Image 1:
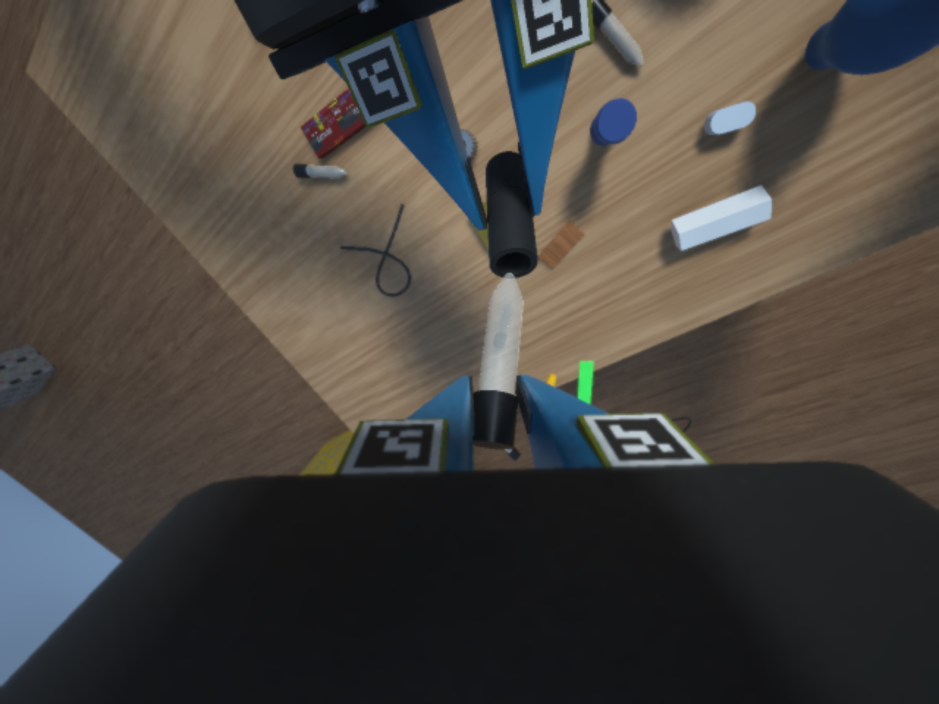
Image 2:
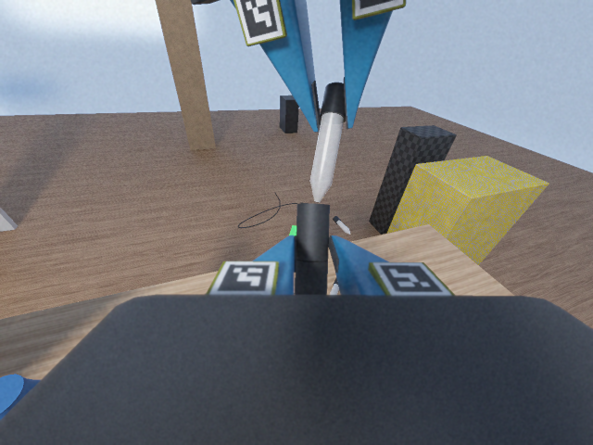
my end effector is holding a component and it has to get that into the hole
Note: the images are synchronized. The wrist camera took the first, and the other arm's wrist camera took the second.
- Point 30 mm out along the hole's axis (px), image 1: [519, 341]
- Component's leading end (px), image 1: [509, 275]
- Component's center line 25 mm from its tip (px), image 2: [325, 155]

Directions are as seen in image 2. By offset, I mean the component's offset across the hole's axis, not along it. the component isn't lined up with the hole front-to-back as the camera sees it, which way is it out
back, away from the camera

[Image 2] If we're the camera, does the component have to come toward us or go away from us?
toward us
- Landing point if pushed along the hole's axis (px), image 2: [317, 205]
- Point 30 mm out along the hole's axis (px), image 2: [315, 146]
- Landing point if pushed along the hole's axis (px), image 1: [509, 271]

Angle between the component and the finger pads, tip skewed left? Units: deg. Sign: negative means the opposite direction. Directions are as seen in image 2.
9
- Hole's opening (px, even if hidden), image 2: [313, 204]
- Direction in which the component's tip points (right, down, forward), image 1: [0.14, -0.92, 0.37]
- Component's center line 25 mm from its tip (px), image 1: [502, 338]
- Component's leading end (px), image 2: [317, 202]
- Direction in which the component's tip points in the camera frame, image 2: [-0.18, 0.98, 0.01]
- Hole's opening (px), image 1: [513, 264]
